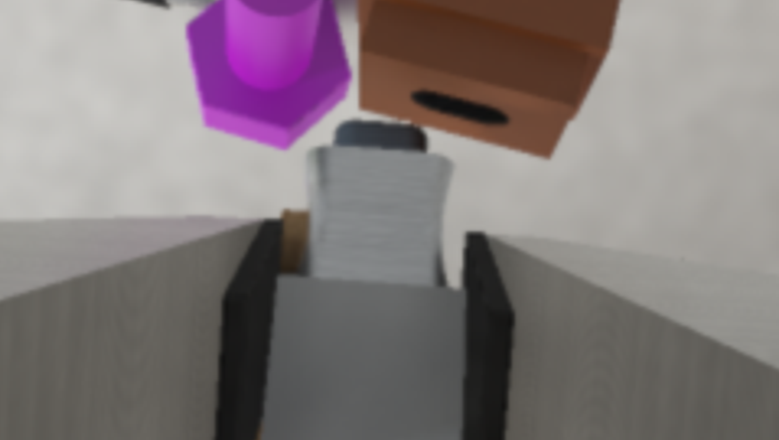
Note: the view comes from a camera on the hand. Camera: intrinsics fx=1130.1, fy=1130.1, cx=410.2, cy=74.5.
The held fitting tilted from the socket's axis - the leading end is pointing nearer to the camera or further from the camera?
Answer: Further
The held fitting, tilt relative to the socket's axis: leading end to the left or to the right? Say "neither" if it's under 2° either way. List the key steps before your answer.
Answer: Leading end at (381, 132)
30 mm back along its center line: (363, 396)
If it were straight, that would be at (304, 395)
The difference has a component of 57.1 px to the right
At about 9.83 px/mm, that's 57.1 / 9.83 = 5.8 mm
Its rear end leans asin(5.8 / 30) = 11° that way, so its leading end points to the left
So: Left
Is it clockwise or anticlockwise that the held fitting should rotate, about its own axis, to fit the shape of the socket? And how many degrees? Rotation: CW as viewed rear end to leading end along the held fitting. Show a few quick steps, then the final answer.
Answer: Across its leading end, its midline runs from (337, 128) to (425, 135)
Matched to the socket, that would run from (337, 129) to (425, 135)
So it's rolled about 1° clockwise
So: Anticlockwise, 1°
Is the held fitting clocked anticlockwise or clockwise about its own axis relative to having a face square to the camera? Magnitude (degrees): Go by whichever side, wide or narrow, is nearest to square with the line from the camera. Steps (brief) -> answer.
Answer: Across its leading end, its midline runs from (337, 128) to (425, 135)
Square to the camera, that would run from (337, 129) to (425, 135)
So it's rolled about 1° clockwise
So: Clockwise, 1°
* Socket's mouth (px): (459, 108)
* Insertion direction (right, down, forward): [0.26, -0.89, 0.37]
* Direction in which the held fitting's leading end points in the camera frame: [0.05, -0.85, 0.52]
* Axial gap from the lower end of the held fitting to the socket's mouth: 5.8 mm
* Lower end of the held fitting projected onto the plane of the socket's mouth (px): (394, 86)
